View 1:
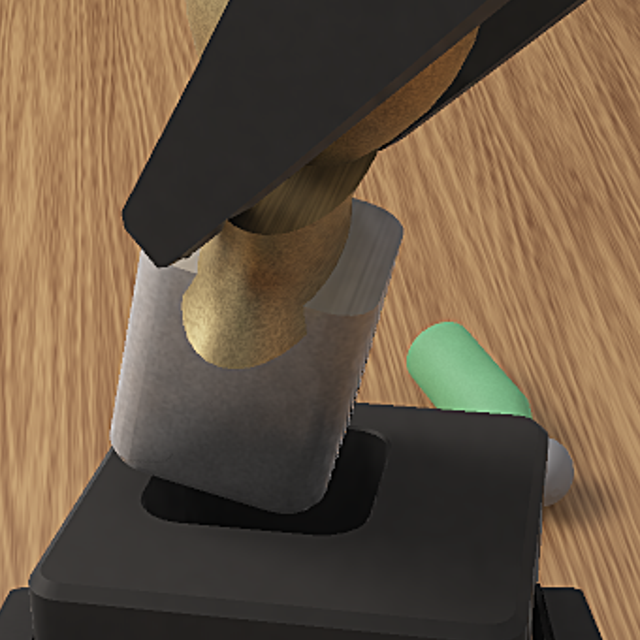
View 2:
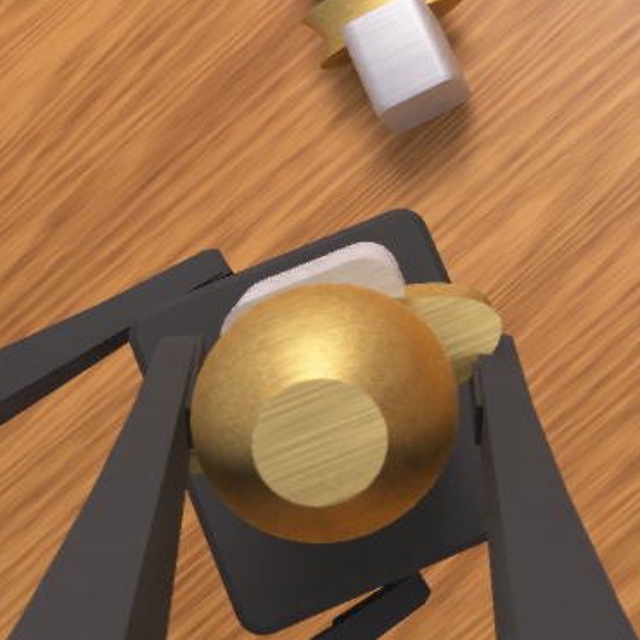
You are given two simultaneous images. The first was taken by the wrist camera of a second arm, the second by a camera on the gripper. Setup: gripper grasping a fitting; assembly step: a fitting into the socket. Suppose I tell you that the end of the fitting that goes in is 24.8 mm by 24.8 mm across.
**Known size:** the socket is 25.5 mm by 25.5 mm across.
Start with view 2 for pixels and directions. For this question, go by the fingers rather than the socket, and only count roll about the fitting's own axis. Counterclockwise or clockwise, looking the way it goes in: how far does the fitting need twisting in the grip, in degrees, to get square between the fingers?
clockwise, 21 degrees
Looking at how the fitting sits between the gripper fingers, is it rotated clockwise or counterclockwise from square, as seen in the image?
Counterclockwise
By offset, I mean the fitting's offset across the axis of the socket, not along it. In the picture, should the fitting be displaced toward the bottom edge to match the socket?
Yes
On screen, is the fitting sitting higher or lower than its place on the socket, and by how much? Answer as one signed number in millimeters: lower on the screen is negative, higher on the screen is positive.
+4.6 mm
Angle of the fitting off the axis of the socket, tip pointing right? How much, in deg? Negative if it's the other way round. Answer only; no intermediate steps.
1
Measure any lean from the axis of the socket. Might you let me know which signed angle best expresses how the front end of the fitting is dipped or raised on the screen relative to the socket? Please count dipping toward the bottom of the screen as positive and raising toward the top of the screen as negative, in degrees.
-16°
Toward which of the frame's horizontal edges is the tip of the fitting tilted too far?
Toward the top edge
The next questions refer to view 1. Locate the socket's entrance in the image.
(270, 471)
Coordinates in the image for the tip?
(232, 432)
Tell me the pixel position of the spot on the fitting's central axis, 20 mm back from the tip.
(266, 286)
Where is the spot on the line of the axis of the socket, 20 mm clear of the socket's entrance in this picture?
(266, 310)
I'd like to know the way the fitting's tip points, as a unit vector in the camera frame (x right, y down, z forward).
[-0.22, 0.76, 0.61]
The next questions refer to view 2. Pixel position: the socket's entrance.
(343, 372)
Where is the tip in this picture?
(338, 339)
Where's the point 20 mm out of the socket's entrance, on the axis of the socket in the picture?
(342, 358)
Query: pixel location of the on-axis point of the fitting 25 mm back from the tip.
(333, 367)
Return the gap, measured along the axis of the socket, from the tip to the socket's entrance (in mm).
4.1
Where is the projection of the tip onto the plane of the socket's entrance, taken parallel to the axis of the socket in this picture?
(338, 342)
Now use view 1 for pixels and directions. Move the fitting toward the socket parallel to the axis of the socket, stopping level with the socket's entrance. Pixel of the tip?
(233, 463)
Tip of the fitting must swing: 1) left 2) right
2
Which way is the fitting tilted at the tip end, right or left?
Left
